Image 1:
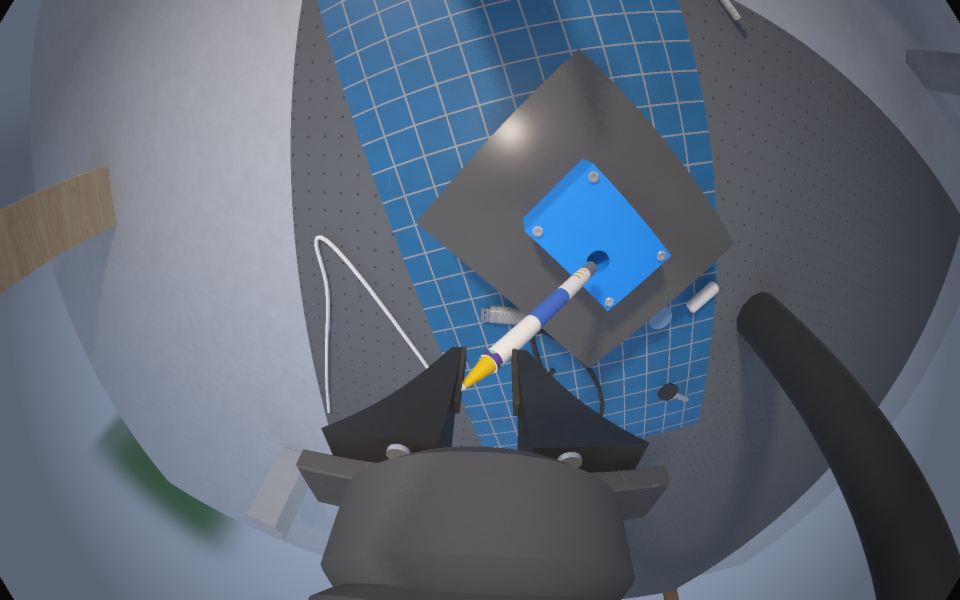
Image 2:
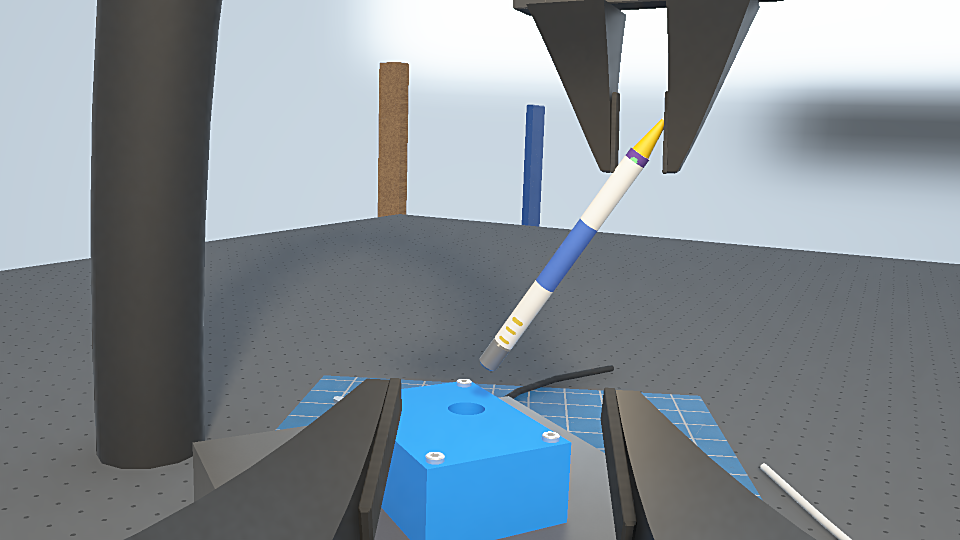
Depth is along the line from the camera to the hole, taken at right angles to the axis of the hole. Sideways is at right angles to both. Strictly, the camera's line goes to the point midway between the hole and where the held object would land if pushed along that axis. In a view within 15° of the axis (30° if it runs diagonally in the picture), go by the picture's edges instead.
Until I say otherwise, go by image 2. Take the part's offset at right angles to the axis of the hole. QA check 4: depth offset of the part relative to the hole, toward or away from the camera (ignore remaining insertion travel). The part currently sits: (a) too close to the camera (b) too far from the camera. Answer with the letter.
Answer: a
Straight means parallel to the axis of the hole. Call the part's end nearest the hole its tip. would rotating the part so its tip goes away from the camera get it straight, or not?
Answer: no
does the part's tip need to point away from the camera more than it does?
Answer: no
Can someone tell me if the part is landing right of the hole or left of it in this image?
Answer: It's landing right of it.
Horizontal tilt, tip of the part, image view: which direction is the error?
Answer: Left
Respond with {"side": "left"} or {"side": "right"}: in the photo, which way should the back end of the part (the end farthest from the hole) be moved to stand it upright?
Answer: {"side": "left"}
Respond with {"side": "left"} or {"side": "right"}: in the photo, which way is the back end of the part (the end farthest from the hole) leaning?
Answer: {"side": "right"}
